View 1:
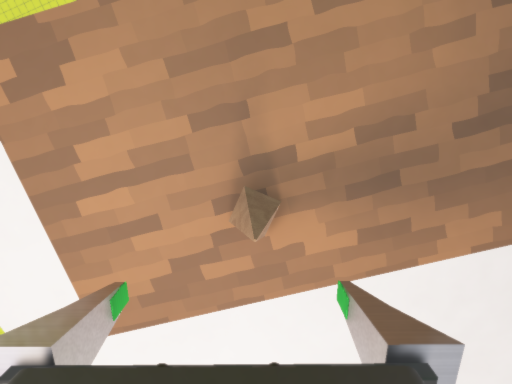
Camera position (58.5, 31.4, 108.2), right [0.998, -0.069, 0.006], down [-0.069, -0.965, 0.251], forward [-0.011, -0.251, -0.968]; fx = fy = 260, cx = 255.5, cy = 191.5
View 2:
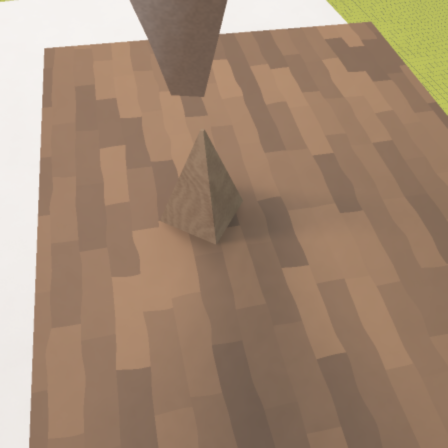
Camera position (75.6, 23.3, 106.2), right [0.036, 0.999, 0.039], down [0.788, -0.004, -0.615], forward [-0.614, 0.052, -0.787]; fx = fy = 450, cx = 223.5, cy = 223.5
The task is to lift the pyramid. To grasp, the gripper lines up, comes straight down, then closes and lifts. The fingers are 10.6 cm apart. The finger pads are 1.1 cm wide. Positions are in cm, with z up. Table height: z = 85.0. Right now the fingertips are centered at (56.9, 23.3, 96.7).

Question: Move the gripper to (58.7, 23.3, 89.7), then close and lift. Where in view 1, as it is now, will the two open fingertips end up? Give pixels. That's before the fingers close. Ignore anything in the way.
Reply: (194, 232) and (332, 232)

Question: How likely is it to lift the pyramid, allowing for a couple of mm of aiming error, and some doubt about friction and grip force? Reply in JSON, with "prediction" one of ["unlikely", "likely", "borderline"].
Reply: {"prediction": "likely"}

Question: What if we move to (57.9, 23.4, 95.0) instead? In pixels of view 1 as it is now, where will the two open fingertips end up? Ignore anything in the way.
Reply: (160, 269) and (346, 269)

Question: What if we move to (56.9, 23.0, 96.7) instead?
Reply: (129, 296) and (336, 295)

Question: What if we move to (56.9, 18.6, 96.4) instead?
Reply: (146, 359) and (334, 358)

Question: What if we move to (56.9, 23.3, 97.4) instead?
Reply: (120, 300) and (341, 299)
